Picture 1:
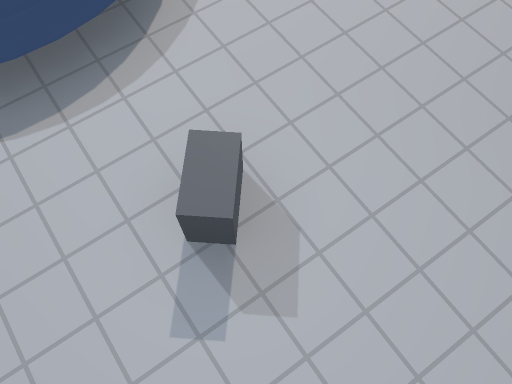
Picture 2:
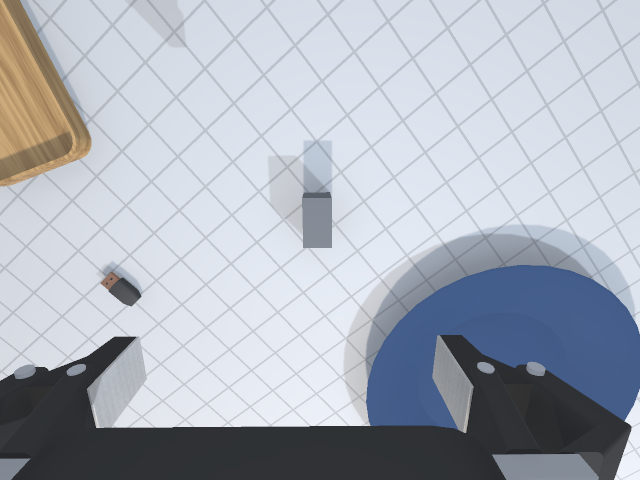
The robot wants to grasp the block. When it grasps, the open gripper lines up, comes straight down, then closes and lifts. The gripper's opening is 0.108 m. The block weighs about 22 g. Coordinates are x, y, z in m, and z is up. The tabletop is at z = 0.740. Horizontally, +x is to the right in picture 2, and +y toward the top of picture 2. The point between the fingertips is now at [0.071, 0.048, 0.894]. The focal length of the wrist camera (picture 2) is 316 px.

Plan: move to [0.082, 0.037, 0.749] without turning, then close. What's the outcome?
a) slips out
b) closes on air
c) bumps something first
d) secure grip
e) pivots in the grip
b

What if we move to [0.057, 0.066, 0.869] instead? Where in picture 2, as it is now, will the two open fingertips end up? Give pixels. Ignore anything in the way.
[134, 284] and [384, 284]

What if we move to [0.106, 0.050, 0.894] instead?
[236, 353] and [527, 351]

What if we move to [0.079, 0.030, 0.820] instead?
[224, 306] and [399, 305]
